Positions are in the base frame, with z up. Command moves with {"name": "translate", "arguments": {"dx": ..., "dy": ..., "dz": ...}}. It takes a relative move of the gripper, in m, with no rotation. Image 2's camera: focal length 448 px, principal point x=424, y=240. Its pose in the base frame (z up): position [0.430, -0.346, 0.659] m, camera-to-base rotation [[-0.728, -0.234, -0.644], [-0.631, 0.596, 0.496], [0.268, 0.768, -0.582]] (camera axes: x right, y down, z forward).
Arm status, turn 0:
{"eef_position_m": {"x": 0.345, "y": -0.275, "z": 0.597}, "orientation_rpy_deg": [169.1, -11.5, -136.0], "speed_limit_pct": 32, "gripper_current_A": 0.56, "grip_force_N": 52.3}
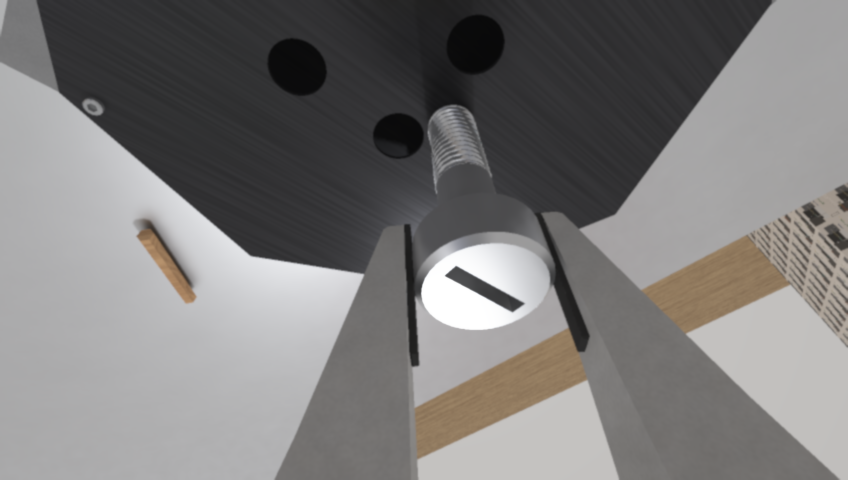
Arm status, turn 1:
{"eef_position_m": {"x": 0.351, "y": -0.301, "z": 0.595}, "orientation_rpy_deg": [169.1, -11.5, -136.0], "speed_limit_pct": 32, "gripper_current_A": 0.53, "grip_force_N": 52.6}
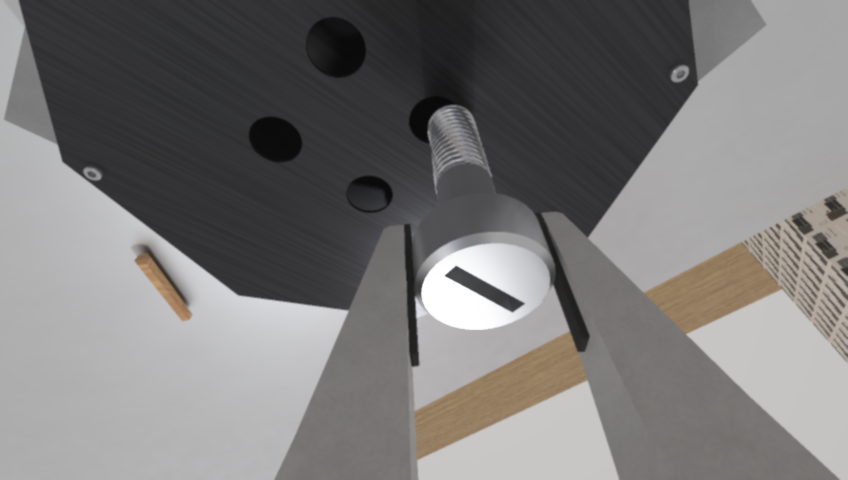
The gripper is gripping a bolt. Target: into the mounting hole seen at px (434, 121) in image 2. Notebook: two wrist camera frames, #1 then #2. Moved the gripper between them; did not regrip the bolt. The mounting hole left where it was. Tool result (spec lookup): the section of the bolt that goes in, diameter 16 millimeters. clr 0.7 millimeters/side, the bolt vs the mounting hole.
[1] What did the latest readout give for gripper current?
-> 0.53 A

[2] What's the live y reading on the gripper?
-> -0.301 m
